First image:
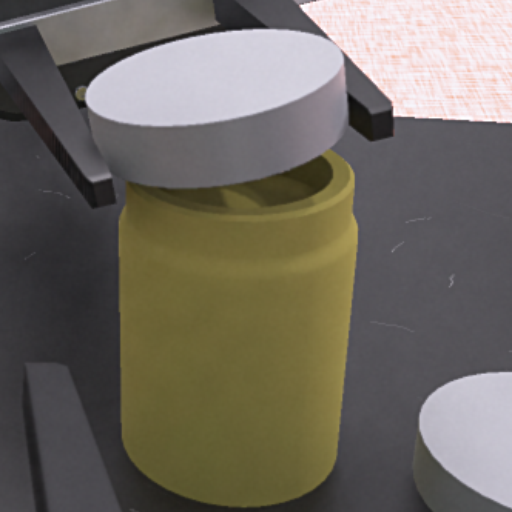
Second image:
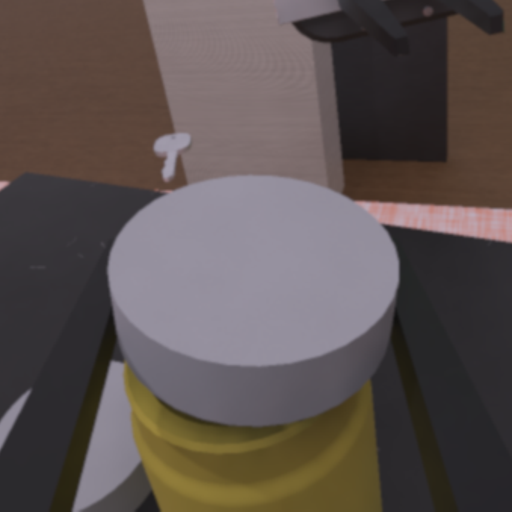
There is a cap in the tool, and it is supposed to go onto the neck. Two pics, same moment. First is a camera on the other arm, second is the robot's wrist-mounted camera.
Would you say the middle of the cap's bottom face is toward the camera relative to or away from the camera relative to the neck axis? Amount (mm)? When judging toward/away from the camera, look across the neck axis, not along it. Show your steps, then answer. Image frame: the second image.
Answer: The second image: bottom at [253, 305], neck at [238, 339]
The first image: bottom at [217, 132], neck at [237, 168]
Let g be the gap along the axis, d the offset away from the second image's camera, and s the offset to the right in the second image
s ≈ 4.5 mm
In the second image it looks 5.7 mm out along the axis: 0.71 g + 0.71 d - 0.02 s = 5.7
In the first image it looks 8.0 mm out along the axis: 0.91 g - 0.36 d - 0.19 s = 8.0
Solving: g = 9.3 mm, d = -1.1 mm
Final answer: toward, 1.1 mm
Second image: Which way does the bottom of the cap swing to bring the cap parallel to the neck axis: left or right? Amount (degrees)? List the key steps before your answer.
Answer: Bottom at [253, 305]
10 mm back along its center line: [253, 268]
If it were straight, that would be at [245, 268]
The difference has a component of 7.5 px right
At about 5.06 px/mm, that's 7.5 / 5.06 = 1.5 mm
Its rear end leans asin(1.5 / 10) = 9° that way, so its bottom points left
Final answer: right, 9°
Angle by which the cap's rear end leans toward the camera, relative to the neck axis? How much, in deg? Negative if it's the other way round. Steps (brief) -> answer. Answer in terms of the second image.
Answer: Bottom at [253, 305]
10 mm back along its center line: [253, 268]
If it were straight, that would be at [245, 268]
The difference has a component of 1.4 px toward the camera
At about 3.25 px/mm, that's 1.4 / 3.25 = 0.4 mm
Its rear end leans asin(0.4 / 10) = 2° that way, so its bottom points away from the camera
Final answer: +2
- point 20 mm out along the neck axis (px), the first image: [240, 86]
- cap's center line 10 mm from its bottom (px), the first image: [211, 92]
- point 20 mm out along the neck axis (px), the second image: [222, 266]
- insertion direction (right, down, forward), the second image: [0.15, 0.87, 0.46]
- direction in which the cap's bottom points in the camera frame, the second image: [0.00, 0.87, 0.48]
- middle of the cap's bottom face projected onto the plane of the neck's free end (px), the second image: [260, 338]
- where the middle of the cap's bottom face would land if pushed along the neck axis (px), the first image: [216, 170]
